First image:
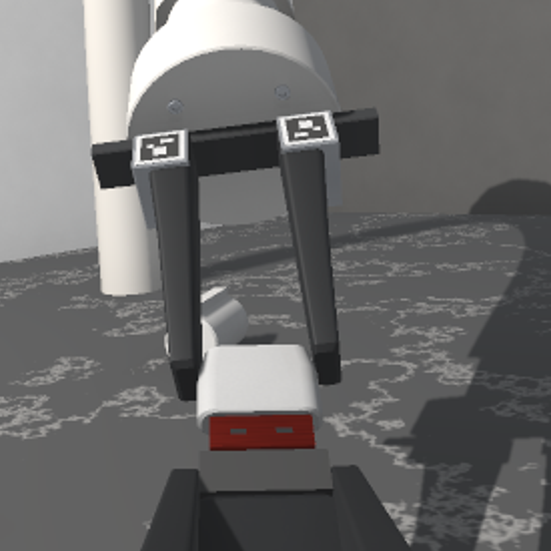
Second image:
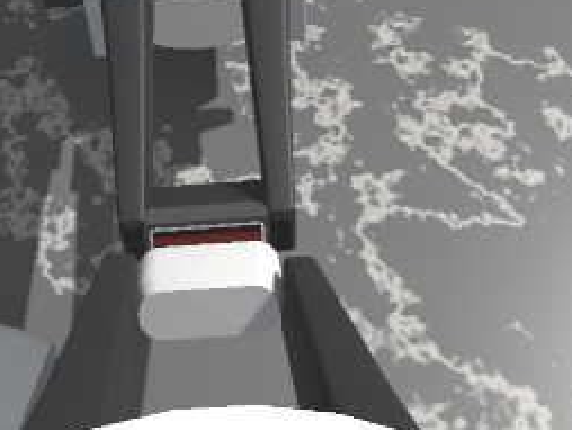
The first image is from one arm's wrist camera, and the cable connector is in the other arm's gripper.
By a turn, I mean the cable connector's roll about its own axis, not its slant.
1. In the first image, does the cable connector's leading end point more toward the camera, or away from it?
Toward
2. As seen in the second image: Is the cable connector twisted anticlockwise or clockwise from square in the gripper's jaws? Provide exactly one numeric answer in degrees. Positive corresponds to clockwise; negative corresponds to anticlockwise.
-6
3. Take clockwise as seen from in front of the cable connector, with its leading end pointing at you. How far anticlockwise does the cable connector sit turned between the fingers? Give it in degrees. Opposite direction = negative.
-6
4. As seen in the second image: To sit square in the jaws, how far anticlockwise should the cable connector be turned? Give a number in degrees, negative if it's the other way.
-6
